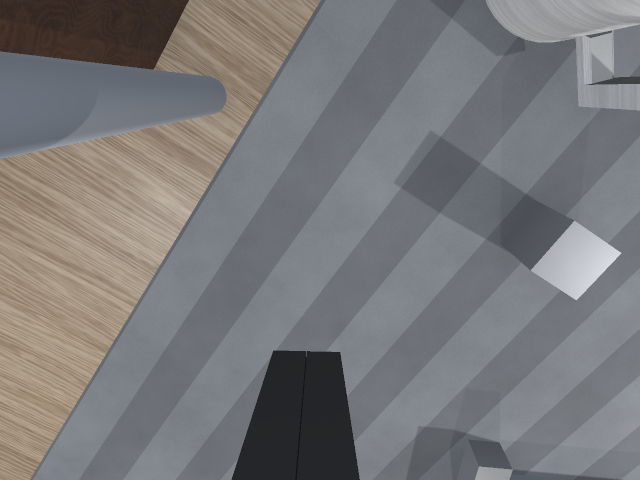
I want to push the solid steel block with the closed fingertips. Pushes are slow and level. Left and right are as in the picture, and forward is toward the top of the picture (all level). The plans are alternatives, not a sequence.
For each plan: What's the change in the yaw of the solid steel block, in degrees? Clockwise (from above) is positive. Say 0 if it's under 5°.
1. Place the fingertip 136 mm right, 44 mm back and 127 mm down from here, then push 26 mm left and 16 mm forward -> 52
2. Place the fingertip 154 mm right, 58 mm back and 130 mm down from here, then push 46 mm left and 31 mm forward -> 55
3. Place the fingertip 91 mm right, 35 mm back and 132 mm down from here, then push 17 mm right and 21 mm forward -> 40
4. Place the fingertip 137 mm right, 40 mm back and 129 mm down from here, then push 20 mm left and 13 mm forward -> 35
